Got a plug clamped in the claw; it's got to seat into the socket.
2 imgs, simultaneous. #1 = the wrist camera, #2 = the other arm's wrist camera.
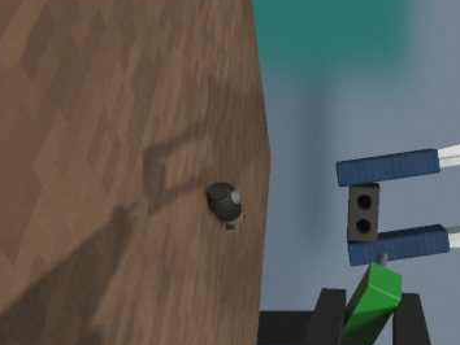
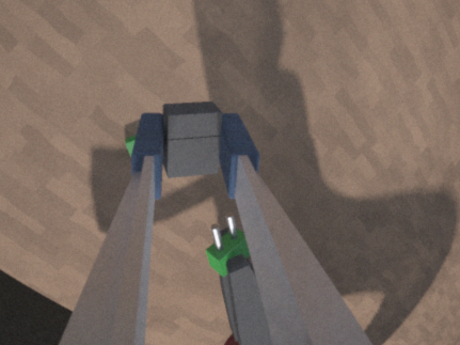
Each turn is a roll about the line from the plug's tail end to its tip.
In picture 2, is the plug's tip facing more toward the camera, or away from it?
Toward

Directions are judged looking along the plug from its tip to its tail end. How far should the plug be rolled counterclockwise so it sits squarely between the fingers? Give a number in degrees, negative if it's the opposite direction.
-23.4
